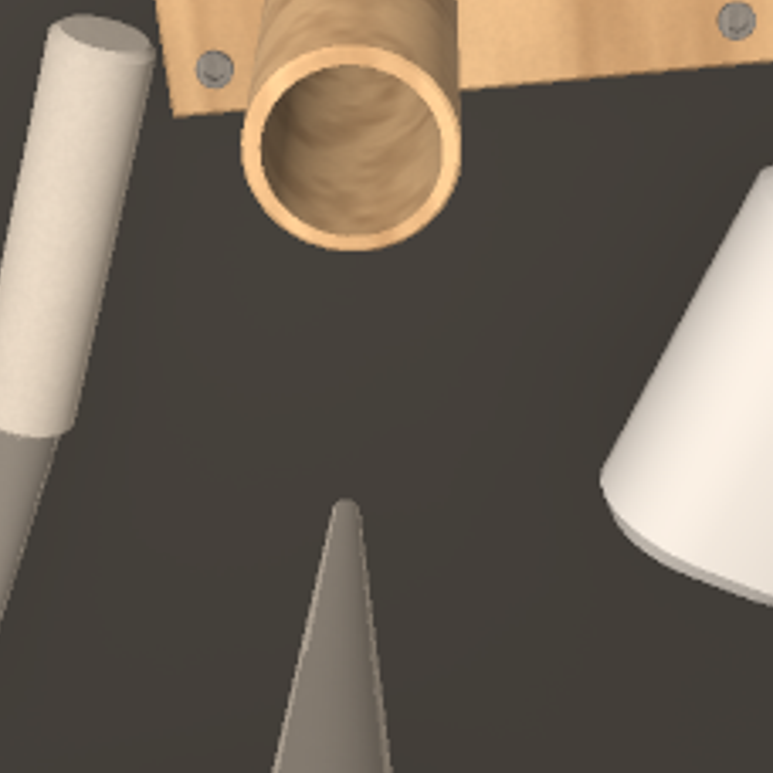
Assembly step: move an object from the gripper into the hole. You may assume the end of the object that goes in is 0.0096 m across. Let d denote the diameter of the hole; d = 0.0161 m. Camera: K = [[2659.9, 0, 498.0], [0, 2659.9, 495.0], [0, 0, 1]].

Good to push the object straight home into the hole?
Not yet. Shift the object 6.4 mm toward the viewer. Then slide it straight in.
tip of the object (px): x=346, y=511
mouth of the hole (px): x=351, y=152
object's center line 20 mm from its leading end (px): x=338, y=660
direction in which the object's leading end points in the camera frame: [-0.02, -0.48, 0.88]
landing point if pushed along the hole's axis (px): x=361, y=220
